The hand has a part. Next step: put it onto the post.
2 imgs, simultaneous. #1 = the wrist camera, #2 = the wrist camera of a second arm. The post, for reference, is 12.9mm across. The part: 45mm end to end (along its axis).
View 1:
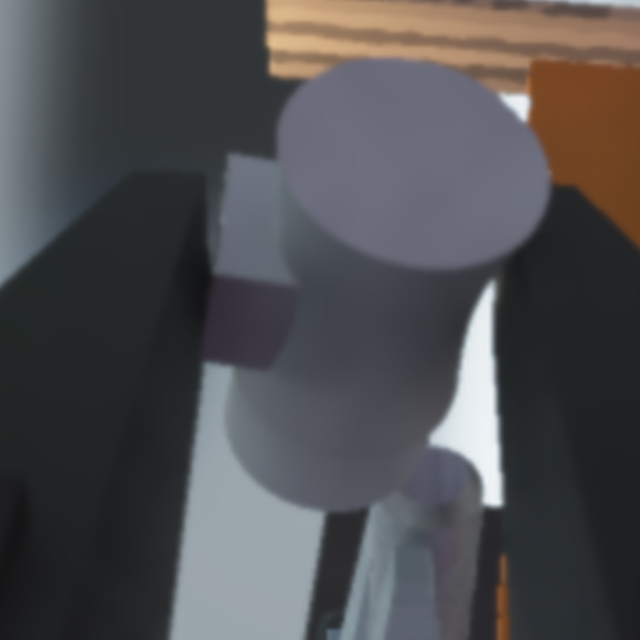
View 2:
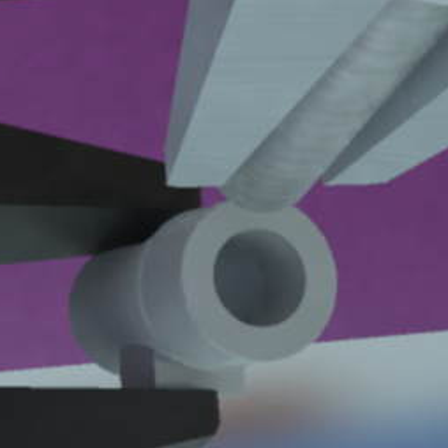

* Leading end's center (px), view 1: x=325, y=421
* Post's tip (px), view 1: x=430, y=474
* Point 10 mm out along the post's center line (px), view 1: x=435, y=414
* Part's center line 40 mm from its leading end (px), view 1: x=402, y=194
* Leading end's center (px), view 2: x=259, y=277
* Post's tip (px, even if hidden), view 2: x=256, y=173
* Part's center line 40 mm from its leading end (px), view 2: x=145, y=307
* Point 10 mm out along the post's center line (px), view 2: x=236, y=202
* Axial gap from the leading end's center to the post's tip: 7.0 mm
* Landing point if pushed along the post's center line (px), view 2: x=276, y=260
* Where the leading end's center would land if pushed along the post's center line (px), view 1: x=325, y=463

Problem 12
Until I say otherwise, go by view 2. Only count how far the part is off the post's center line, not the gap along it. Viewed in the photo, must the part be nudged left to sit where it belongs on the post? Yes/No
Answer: Yes

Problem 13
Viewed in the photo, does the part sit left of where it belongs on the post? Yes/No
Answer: No

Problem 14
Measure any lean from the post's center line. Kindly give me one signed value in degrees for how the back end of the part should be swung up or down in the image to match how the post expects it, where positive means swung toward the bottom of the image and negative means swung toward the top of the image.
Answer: +10°

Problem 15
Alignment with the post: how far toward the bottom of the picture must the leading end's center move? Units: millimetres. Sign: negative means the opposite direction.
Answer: -12.2

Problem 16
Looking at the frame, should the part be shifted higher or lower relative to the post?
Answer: Higher
